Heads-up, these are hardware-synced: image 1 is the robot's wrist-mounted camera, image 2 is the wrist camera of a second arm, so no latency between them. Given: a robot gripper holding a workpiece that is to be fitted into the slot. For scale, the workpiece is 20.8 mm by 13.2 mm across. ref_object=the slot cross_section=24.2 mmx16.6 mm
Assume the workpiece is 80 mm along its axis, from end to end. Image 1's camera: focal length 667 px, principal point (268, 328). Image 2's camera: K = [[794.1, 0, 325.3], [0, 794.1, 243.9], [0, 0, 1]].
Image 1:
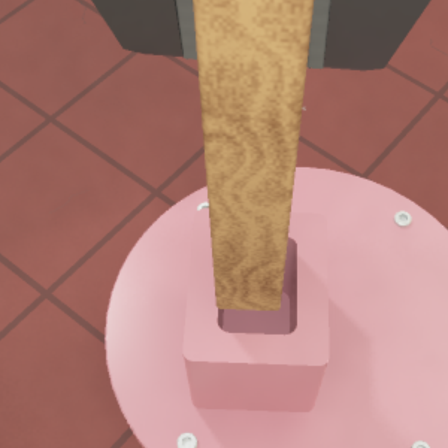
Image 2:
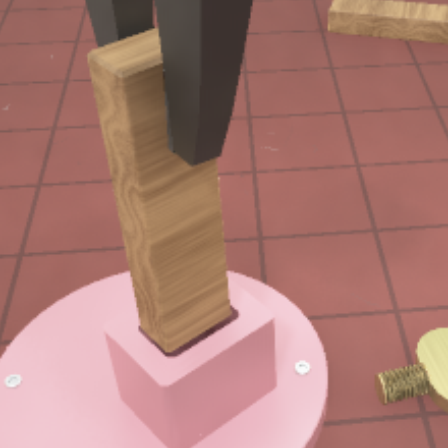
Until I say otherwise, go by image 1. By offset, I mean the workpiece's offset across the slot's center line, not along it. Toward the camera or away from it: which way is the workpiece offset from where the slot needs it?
Away
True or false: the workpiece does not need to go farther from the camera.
True
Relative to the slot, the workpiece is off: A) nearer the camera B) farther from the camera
B
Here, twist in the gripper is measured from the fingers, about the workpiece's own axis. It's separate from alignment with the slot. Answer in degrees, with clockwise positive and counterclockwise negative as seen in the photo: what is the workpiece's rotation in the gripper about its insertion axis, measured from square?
-4°
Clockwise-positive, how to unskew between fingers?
+4°
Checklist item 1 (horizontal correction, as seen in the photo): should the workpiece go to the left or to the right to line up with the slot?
Right
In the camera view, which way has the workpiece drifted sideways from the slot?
To the left
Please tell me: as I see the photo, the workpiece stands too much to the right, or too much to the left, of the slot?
Too much to the left
